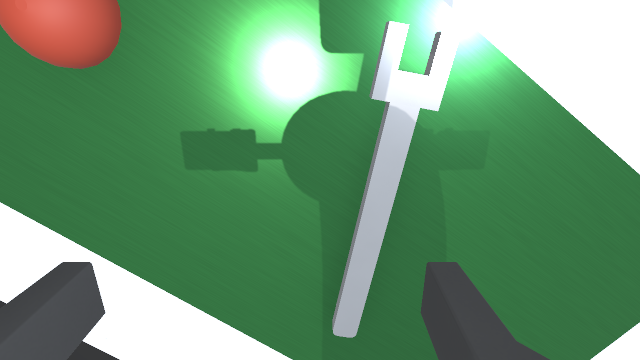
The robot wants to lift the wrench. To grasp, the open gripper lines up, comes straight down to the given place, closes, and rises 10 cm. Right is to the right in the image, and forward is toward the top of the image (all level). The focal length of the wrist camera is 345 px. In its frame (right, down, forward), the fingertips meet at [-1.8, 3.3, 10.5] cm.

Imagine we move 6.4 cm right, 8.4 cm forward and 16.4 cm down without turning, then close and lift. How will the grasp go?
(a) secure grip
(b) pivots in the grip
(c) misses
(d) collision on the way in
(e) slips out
b

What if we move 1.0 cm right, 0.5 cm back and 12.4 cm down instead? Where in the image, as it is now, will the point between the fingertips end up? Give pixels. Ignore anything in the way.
[308, 171]

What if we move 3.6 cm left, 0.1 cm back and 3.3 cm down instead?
[183, 235]
